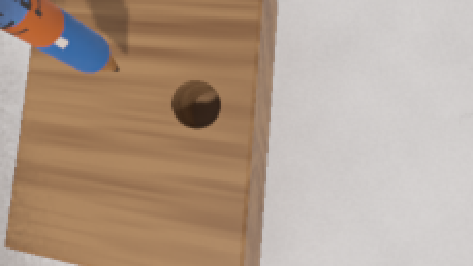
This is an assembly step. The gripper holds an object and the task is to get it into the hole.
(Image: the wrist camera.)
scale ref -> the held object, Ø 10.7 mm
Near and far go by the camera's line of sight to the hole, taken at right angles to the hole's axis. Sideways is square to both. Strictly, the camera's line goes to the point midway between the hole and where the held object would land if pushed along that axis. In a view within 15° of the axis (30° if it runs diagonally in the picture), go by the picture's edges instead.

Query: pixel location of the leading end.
(117, 69)
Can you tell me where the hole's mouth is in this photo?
(195, 104)
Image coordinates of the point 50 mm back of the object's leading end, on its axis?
(49, 28)
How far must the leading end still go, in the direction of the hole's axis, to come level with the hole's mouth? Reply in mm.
Hard to tell from nearly end-on: probably 7 to 32 mm. A side view would help.
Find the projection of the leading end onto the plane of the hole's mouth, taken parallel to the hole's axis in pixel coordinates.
(136, 78)
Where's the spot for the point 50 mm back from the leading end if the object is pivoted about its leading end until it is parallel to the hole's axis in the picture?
(48, 38)
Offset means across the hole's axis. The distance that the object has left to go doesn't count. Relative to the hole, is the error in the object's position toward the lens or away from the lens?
Away from the lens
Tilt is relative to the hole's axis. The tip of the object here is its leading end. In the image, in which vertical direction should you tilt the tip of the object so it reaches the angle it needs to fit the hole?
Up
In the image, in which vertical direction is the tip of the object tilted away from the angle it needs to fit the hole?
Down
